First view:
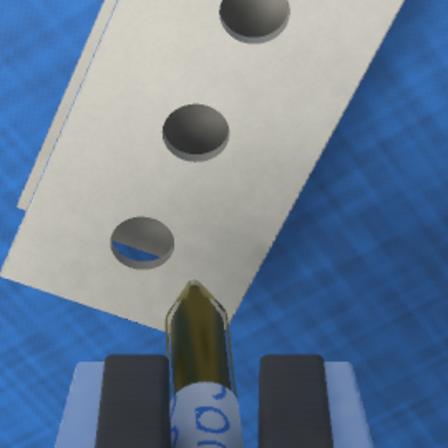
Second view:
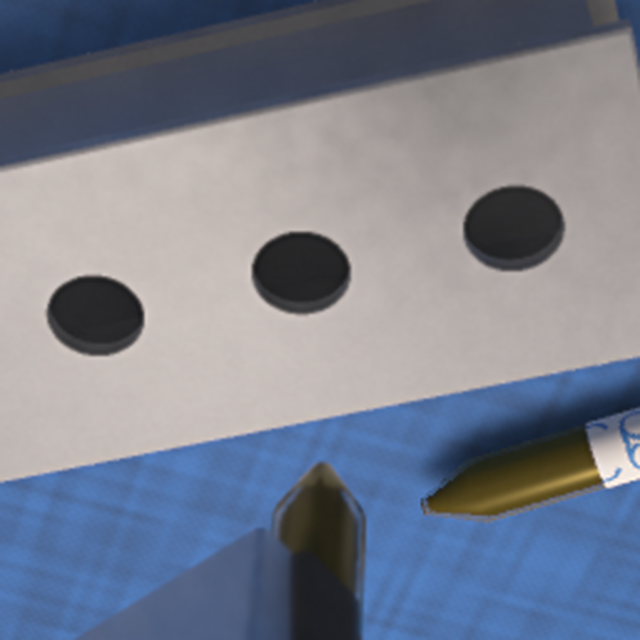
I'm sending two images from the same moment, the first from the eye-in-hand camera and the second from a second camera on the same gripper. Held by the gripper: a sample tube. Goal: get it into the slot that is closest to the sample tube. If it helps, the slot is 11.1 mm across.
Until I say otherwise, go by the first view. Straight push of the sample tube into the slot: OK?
No. Swing the sample tube's back end 4° left, pivoting on its tip. Move the sample tube 3 mm closer to the camera. Then guide it straight in.
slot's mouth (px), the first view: [195, 133]
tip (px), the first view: [193, 285]
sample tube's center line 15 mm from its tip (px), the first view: [199, 359]
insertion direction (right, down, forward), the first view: [0.00, -0.42, 0.91]
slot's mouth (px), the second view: [301, 273]
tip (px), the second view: [322, 471]
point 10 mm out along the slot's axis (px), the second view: [300, 326]
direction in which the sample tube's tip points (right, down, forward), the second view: [0.06, -0.42, 0.90]
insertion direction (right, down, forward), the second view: [0.02, -0.47, 0.88]
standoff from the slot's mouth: 36 mm
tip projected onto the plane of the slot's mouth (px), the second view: [322, 258]
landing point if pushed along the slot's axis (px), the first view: [197, 149]
